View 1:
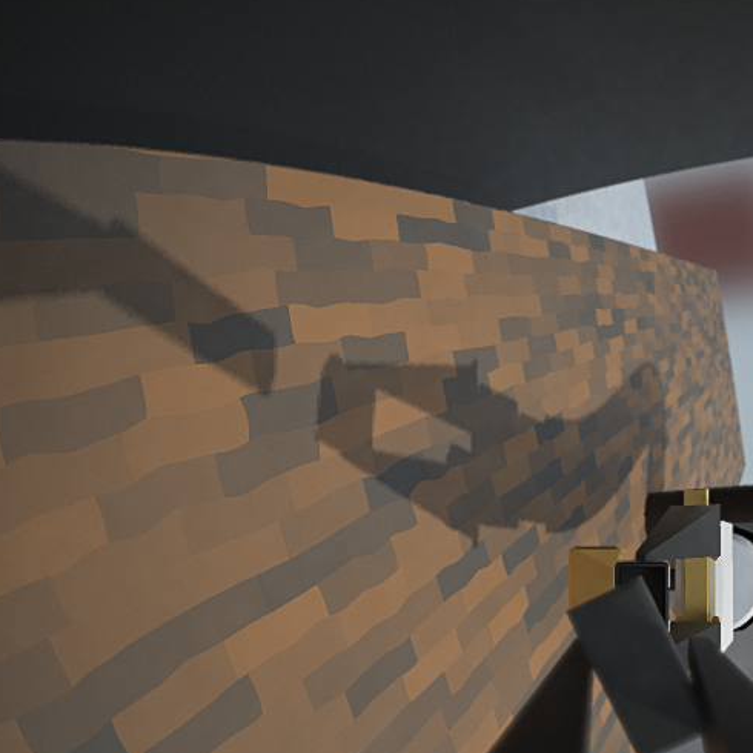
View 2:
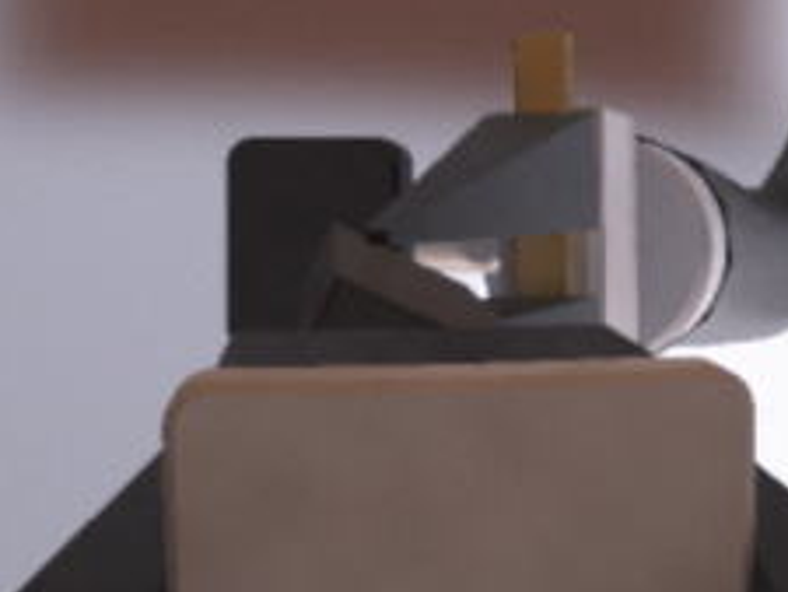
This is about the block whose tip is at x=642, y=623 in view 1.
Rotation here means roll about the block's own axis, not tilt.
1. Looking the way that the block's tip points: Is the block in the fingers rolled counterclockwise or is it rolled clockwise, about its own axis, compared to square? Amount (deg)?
counterclockwise, 26°

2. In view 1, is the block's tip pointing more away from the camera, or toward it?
away

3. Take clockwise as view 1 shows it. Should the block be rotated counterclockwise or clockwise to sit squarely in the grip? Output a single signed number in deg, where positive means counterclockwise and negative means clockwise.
-26

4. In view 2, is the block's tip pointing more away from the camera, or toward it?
toward

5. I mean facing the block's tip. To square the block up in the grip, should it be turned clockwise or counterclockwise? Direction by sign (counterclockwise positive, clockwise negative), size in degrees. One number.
26
